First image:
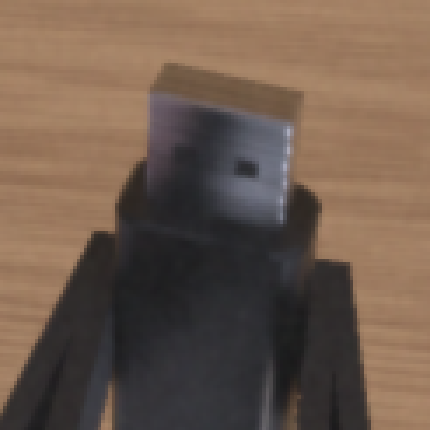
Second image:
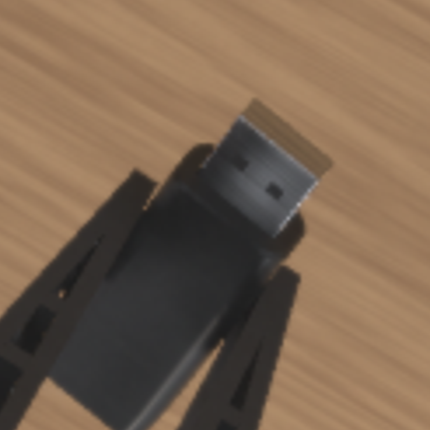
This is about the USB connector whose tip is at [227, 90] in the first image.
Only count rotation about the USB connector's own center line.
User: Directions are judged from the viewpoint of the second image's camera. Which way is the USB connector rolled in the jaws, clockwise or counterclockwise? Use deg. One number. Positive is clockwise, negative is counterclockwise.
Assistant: 9
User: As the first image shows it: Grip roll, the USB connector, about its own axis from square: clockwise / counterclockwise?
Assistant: Clockwise
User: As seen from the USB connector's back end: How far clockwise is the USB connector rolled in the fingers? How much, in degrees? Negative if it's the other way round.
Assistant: -9
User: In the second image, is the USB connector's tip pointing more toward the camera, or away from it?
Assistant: Toward
